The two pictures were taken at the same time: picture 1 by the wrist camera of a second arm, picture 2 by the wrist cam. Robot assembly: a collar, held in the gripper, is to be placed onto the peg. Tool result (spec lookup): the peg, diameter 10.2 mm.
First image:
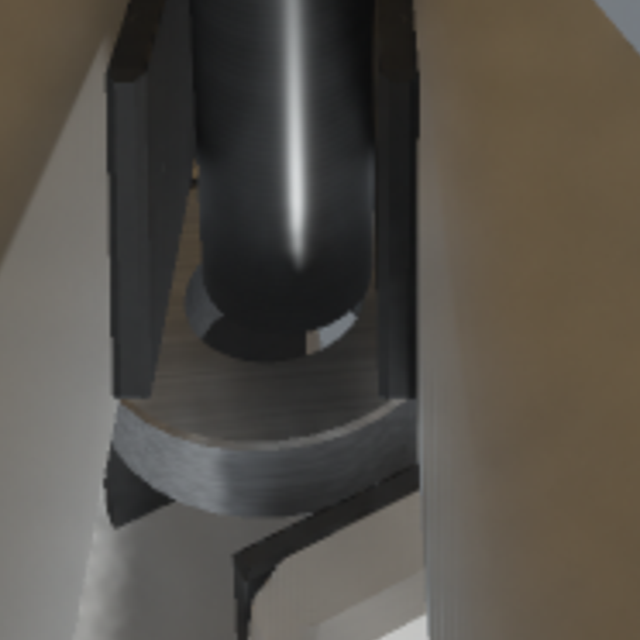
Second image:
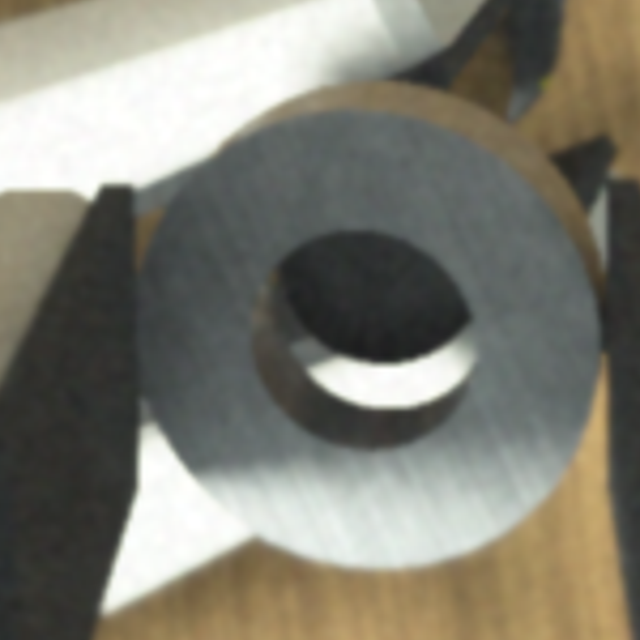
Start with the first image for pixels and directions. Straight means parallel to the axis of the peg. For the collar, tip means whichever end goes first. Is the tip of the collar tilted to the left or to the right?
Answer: The tip is tilted to the left.

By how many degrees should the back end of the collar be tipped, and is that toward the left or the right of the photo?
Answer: 4°, toward the left.

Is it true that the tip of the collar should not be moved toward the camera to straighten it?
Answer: No

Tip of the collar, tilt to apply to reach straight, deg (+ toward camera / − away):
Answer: 3°

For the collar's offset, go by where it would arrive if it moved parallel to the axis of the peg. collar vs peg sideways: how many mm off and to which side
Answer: 1 mm, left

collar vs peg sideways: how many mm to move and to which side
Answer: 1 mm, right

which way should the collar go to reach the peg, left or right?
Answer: right
